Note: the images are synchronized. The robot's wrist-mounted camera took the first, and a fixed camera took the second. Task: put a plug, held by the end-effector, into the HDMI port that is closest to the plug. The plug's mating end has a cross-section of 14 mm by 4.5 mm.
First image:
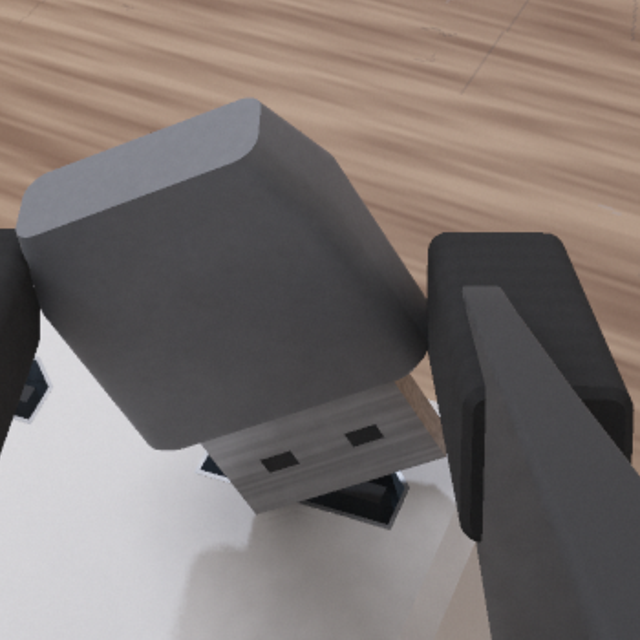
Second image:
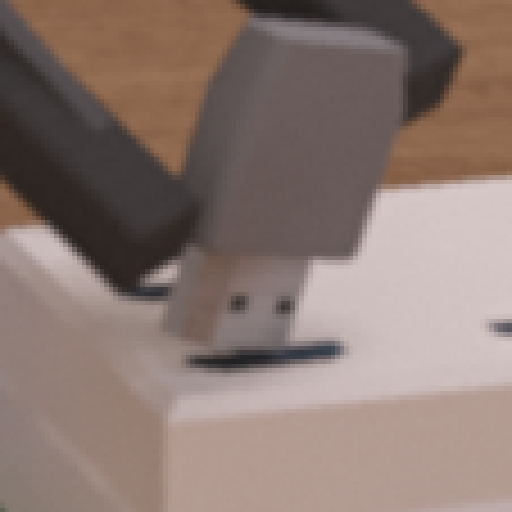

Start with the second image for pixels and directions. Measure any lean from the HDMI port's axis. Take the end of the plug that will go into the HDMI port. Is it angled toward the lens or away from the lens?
Toward the lens

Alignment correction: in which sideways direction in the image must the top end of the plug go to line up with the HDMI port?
Left

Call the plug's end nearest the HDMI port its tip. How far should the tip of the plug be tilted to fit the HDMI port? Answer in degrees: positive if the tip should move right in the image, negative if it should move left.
+16°

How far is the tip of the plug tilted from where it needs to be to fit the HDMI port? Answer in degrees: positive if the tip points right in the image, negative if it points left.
-16°

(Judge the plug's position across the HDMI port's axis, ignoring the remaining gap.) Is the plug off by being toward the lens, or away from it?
Toward the lens, 1.5 mm.

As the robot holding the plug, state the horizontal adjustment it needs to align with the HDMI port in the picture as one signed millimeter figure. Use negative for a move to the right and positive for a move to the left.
-3.5 mm
